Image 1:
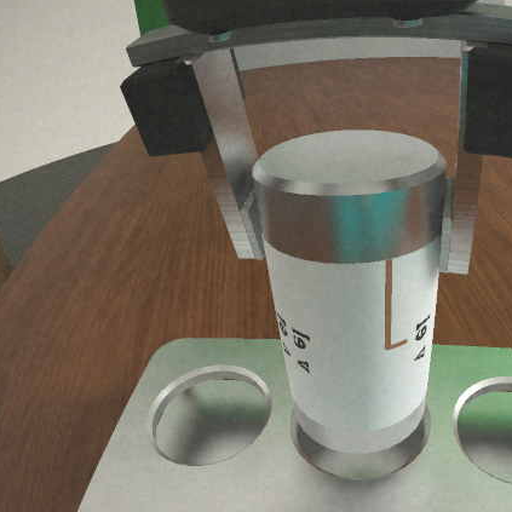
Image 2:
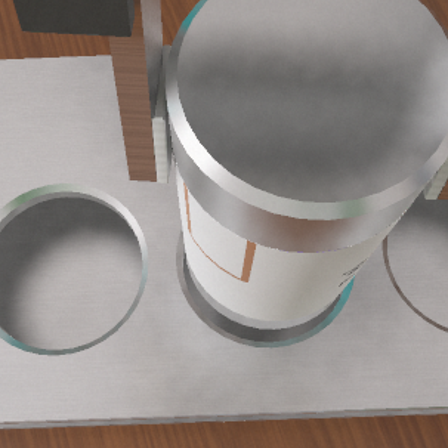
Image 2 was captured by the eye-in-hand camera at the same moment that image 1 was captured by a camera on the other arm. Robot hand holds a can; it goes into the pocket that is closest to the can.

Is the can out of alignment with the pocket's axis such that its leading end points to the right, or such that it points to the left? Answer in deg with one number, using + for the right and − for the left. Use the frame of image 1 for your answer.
0
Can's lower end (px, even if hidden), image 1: (359, 403)
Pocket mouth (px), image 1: (360, 419)
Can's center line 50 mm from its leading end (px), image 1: (355, 293)
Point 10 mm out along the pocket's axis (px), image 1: (359, 402)
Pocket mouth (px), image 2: (265, 258)
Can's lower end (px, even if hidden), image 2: (267, 249)
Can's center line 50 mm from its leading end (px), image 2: (286, 182)
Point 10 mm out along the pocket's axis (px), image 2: (268, 248)
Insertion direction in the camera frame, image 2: [0.02, 0.32, 0.95]
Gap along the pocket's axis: 10 mm
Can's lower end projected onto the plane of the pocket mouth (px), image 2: (265, 258)
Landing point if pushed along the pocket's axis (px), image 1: (360, 419)
